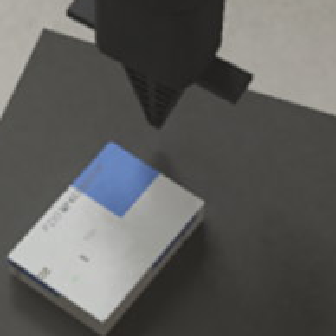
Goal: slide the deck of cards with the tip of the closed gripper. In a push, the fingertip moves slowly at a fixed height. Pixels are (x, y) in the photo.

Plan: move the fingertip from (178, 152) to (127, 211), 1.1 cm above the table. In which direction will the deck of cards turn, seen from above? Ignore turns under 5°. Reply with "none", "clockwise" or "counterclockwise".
none
